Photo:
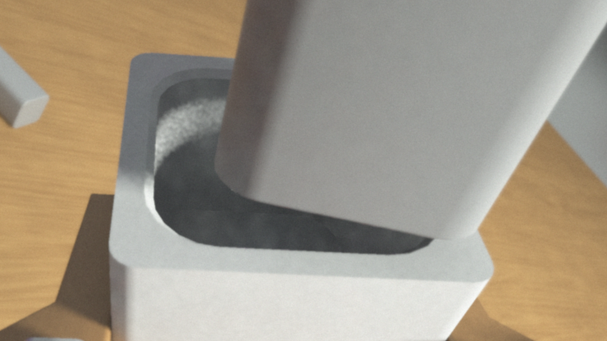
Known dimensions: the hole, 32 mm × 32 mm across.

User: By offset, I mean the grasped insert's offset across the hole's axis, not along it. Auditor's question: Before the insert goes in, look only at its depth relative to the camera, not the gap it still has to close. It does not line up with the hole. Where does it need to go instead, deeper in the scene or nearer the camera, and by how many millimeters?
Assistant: Deeper in the scene, 1 mm
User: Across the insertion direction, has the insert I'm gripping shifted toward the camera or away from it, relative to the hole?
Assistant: It has shifted toward the camera.
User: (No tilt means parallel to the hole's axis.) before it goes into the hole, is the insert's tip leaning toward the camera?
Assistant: yes
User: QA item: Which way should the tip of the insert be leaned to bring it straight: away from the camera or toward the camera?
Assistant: The tip should be leaned 5° away from the camera.
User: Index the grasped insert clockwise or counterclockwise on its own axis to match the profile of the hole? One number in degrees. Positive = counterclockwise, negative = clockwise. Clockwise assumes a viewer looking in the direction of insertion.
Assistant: +10
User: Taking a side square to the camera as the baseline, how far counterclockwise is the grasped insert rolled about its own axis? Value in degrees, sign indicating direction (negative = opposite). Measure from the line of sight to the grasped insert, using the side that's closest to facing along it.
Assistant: +13
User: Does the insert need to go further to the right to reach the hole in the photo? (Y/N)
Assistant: N
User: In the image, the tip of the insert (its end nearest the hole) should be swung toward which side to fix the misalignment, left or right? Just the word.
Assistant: right
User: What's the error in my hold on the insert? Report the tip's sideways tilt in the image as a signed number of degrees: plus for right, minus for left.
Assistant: -2°
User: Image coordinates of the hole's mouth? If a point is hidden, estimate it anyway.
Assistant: [285, 147]
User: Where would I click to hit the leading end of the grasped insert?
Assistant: [340, 147]
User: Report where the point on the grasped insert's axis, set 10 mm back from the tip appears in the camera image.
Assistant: [369, 69]
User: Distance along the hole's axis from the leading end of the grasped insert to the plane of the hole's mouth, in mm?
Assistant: 3 mm
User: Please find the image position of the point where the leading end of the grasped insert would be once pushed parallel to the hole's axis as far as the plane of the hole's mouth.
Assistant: [333, 167]
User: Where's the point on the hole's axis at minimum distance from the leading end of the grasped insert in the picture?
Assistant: [290, 127]
